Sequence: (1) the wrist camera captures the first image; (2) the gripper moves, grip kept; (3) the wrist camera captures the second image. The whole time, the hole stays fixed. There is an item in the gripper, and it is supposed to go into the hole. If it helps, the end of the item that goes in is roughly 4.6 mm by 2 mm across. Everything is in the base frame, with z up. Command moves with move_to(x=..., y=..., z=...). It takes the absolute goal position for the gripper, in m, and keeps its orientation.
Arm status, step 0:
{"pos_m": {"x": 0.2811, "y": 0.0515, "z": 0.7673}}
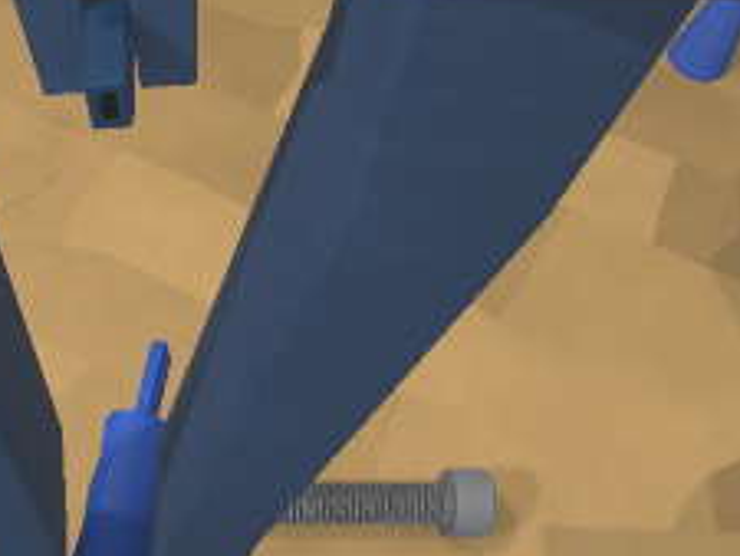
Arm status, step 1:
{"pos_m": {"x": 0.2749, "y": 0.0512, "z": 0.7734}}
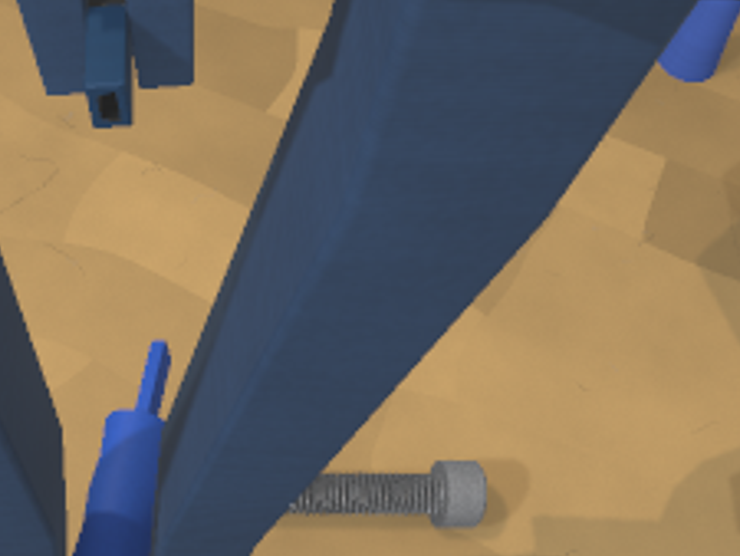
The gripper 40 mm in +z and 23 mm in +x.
move_to(x=0.2979, y=0.0512, z=0.8134)
